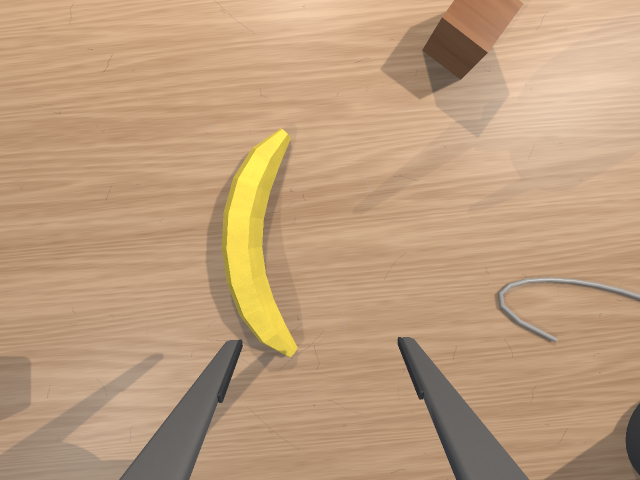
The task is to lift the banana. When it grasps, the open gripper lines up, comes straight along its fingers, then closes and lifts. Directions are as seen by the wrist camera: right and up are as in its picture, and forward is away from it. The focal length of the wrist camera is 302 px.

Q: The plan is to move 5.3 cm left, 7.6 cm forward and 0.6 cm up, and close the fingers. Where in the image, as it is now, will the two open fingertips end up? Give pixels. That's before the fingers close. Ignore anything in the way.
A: [195, 299] and [296, 297]

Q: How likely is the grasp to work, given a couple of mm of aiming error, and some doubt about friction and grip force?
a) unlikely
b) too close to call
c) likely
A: c

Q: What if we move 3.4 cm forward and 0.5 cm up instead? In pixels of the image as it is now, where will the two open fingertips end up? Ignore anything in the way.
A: [257, 313] and [382, 311]

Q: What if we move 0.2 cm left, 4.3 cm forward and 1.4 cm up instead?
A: [257, 295] and [376, 293]

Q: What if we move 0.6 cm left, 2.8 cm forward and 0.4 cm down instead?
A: [244, 333] and [374, 331]

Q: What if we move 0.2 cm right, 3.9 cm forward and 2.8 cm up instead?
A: [262, 274] and [384, 272]
